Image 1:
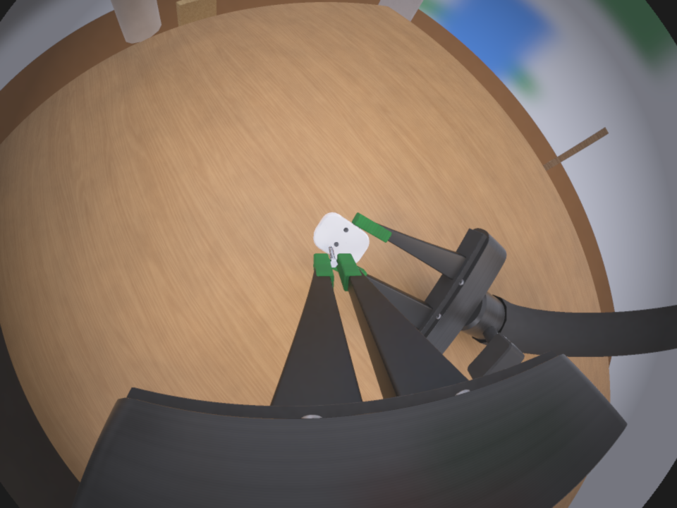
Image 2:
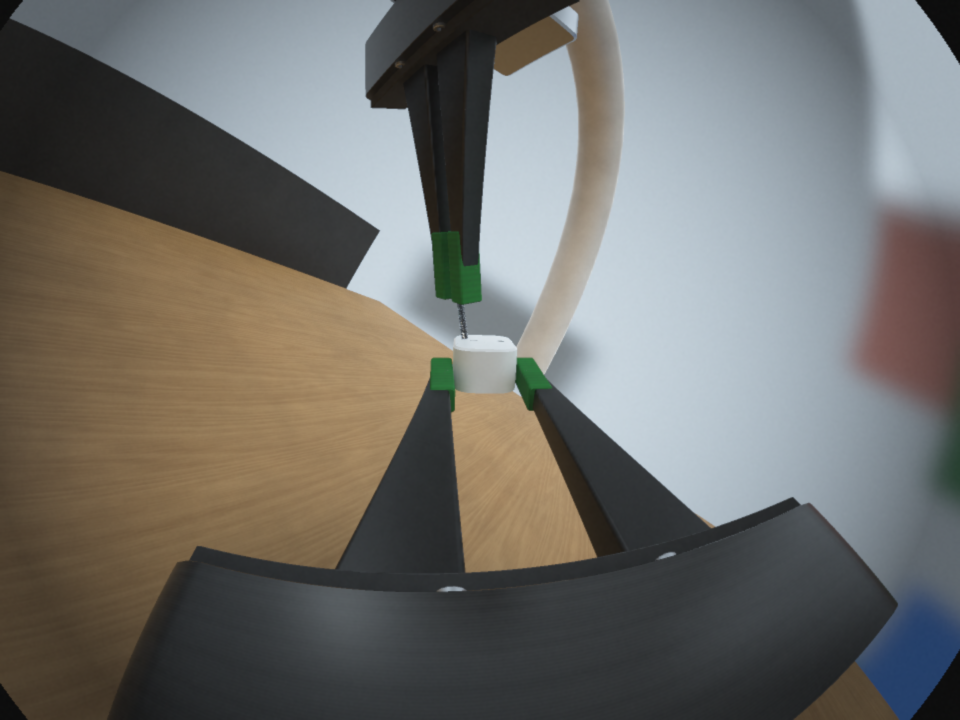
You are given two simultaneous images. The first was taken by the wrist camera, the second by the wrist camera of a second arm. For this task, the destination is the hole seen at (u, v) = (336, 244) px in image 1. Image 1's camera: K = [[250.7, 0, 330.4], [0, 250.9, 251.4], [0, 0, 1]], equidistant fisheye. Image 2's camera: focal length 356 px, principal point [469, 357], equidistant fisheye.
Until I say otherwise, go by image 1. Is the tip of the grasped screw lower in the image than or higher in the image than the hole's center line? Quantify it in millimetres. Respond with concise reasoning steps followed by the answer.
Tip at [330, 247], hole at [336, 244]
Gap along the axis ≈ 0.4 mm
Pushed straight in, it lands at [330, 247]
Its miss has a component of 3.2 px toward the bottom of the picture
Scale that way ≈ 1.56 px/mm
Offset = 3.2 / 1.56 = 2.1 mm
=> Lower, 2.1 mm
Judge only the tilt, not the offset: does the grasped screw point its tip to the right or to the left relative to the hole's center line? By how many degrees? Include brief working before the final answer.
Tip at [330, 247]
20 mm back along its center line: [333, 262]
If it were straight, that would be at [332, 255]
The difference has a component of 1.0 px to the right
At about 1.81 px/mm, that's 1.0 / 1.81 = 0.6 mm
Its back end leans asin(0.6 / 20) = 2° that way, so its tip points to the left
=> Left, 2°
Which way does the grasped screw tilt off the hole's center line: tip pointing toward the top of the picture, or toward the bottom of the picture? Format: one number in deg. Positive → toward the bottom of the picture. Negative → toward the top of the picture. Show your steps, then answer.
Tip at [330, 247]
20 mm back along its center line: [333, 262]
If it were straight, that would be at [332, 255]
The difference has a component of 7.0 px toward the bottom of the picture
At about 1.75 px/mm, that's 7.0 / 1.75 = 4.0 mm
Its back end leans asin(4.0 / 20) = 12° that way, so its tip points toward the top of the picture
=> -12
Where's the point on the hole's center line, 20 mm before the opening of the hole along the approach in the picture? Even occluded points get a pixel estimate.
[338, 251]
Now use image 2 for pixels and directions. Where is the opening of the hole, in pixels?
[473, 340]
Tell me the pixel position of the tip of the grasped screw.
[464, 338]
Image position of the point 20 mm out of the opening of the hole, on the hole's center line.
[475, 291]
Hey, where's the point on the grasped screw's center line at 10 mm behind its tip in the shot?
[461, 315]
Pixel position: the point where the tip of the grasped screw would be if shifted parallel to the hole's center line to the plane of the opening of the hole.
[464, 339]
